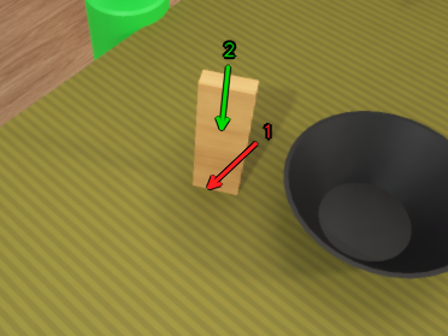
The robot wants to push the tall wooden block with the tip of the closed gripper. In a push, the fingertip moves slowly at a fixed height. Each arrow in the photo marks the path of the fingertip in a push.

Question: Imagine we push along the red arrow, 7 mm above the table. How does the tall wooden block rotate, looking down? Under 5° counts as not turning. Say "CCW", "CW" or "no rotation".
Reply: CW
